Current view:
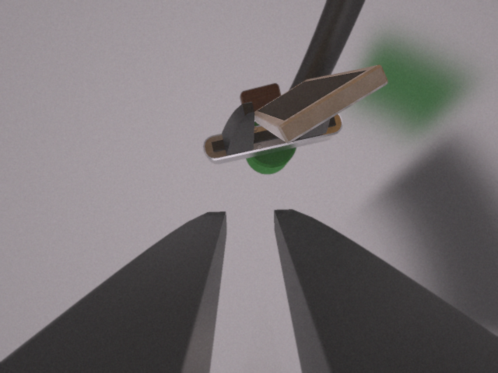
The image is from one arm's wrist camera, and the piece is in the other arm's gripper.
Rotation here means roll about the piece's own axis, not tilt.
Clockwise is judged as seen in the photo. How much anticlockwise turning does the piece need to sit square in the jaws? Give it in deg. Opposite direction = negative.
-19

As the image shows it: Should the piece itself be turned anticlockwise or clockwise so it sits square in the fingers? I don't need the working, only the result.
clockwise

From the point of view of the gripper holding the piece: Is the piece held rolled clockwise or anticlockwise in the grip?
clockwise
